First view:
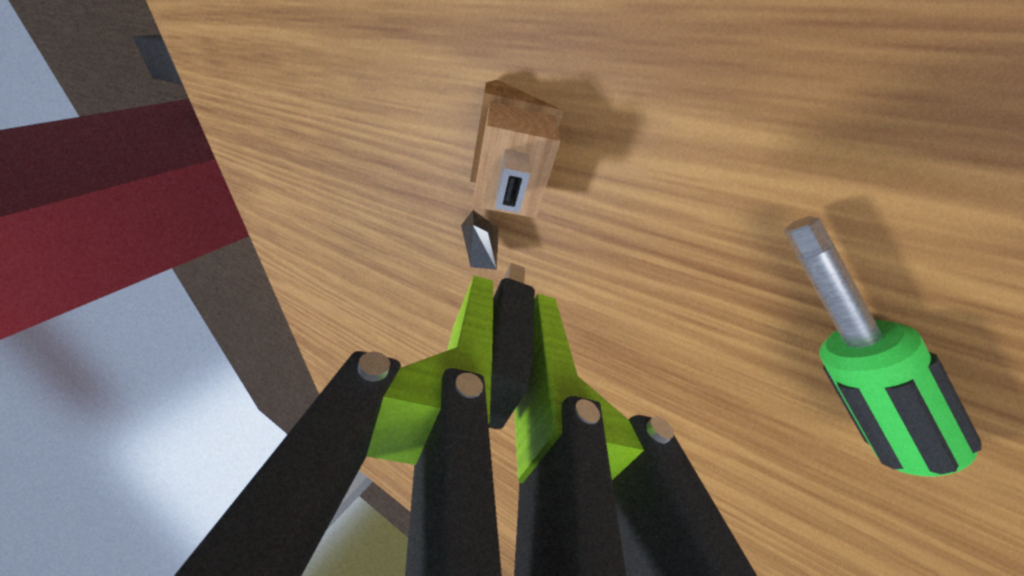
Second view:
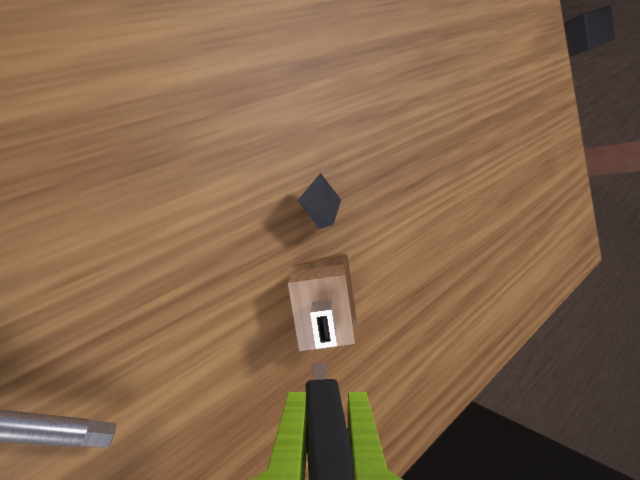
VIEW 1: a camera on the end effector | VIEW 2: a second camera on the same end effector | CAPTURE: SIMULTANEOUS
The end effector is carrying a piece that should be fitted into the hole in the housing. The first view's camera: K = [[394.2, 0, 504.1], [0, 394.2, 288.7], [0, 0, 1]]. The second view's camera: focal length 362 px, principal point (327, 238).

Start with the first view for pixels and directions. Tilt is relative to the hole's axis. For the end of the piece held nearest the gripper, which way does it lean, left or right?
left
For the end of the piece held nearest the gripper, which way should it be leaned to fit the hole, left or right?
right
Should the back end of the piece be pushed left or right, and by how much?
Right, 4°
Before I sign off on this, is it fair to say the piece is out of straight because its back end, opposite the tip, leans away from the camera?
No
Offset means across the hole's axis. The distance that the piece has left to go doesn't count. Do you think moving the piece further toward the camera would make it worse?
No
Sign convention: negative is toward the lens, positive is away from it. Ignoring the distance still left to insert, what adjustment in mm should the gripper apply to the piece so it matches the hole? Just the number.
-2
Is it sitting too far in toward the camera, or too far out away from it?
Too far out away from it
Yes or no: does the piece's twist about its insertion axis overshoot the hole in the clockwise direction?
Yes
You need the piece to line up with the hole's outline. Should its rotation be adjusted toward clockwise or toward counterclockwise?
It should be adjusted toward counterclockwise.
